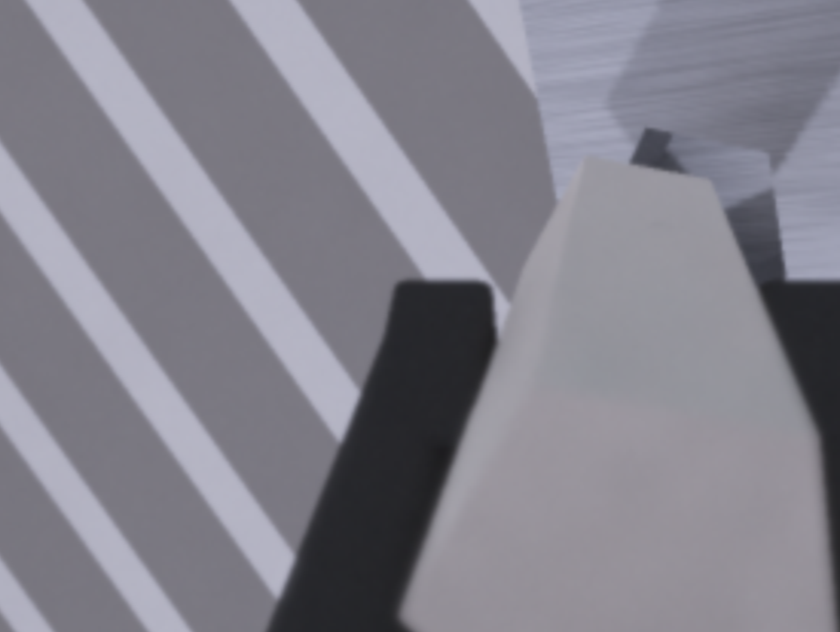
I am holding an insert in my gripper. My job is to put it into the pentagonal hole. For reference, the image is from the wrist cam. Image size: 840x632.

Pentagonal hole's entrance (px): (693, 223)
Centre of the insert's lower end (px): (630, 251)
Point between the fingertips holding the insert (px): (625, 330)
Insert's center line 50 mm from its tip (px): (633, 396)
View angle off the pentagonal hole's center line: 24°
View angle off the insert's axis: 13°
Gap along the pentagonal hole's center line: 19.5 mm
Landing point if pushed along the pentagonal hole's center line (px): (682, 209)
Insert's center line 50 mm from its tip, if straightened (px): (414, 429)

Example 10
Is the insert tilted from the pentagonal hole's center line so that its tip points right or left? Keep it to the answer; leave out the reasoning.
Left

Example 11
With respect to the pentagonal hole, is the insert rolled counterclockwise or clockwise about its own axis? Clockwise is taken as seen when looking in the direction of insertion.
Clockwise

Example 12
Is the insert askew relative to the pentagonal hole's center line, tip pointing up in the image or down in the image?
Down

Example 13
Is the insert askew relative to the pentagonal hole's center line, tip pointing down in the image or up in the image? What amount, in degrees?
Down, 5°

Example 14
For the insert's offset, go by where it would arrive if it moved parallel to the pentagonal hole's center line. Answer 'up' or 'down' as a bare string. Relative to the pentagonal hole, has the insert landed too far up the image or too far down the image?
up

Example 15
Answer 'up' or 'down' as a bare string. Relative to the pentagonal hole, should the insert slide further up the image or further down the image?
down
